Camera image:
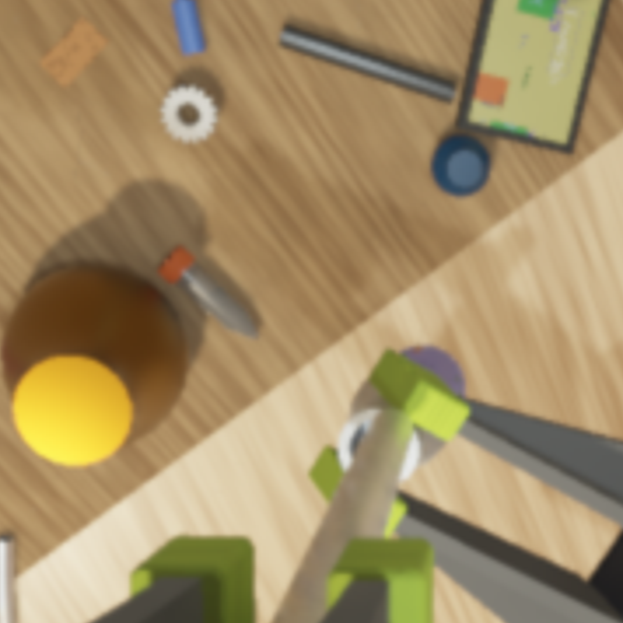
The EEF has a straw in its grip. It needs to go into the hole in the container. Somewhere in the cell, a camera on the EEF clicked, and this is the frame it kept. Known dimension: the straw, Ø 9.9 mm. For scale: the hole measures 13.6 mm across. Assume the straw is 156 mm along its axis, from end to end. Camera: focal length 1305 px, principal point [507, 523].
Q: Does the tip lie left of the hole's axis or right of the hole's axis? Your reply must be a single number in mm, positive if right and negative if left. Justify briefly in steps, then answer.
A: Tip at [391, 430], hole at [378, 448]
Gap along the axis ≈ 7.8 mm
Pushed straight in, it lands at [394, 426]
Its miss has a component of 16.6 px right
Scale that way ≈ 4.41 px/mm
Offset = 16.6 / 4.41 = 3.8 mm
Answer: 3.8
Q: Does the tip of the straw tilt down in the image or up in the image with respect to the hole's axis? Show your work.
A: Tip at [391, 430]
50 mm back along its center line: [373, 477]
If it were straight, that would be at [365, 465]
The difference has a component of 11.9 px down in the image
At about 5.4 px/mm, that's 11.9 / 5.4 = 2.2 mm
Its back end leans asin(2.2 / 50) = 3° that way, so its tip points up in the image
Answer: up
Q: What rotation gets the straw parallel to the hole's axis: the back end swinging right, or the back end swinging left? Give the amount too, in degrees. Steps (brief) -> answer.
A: Tip at [391, 430]
50 mm back along its center line: [373, 477]
If it were straight, that would be at [365, 465]
The difference has a component of 7.1 px right
At about 5.46 px/mm, that's 7.1 / 5.46 = 1.3 mm
Its back end leans asin(1.3 / 50) = 1° that way, so its tip points left
Answer: left, 1°
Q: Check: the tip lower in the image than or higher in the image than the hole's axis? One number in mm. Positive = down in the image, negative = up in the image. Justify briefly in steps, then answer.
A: Tip at [391, 430], hole at [378, 448]
Gap along the axis ≈ 7.8 mm
Pushed straight in, it lands at [394, 426]
Its miss has a component of 22.8 px up in the image
Scale that way ≈ 4.38 px/mm
Offset = 22.8 / 4.38 = 5.2 mm
Answer: -5.2
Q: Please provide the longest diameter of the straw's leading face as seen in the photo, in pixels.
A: 45 px
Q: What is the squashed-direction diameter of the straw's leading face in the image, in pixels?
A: 44 px
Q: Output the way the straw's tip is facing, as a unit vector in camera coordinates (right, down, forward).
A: [-0.02, -0.24, 0.97]
